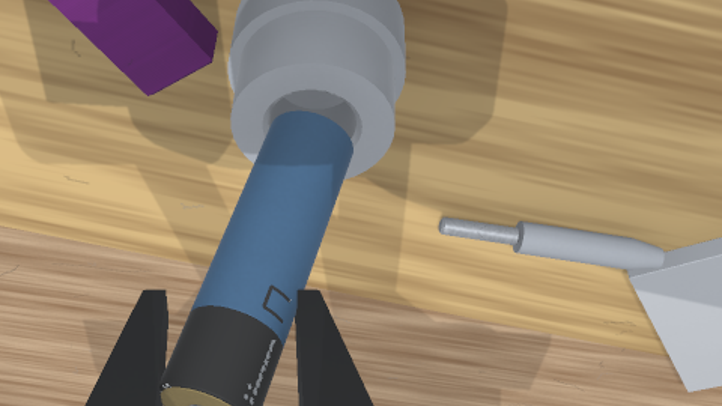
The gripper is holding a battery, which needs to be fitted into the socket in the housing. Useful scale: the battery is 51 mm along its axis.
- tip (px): (311, 139)
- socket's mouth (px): (311, 127)
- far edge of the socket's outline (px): (309, 158)
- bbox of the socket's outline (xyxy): [268, 94, 356, 158]
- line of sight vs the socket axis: 43 deg
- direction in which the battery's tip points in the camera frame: [0.33, -0.79, 0.52]
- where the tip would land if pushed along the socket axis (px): (313, 113)
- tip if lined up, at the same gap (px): (310, 153)
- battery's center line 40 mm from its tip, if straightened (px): (297, 345)

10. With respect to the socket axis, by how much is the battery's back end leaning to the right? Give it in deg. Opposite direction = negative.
-14

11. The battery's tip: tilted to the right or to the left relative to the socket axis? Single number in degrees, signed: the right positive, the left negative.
+14

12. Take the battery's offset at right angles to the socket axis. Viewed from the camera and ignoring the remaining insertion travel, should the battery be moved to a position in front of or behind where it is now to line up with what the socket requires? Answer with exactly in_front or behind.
behind

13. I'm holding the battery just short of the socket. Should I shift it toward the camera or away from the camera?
I should shift it away from the camera.

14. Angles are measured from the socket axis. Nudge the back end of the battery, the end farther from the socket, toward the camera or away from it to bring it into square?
Toward the camera

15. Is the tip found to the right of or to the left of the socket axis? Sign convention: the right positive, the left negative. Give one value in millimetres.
+0.1
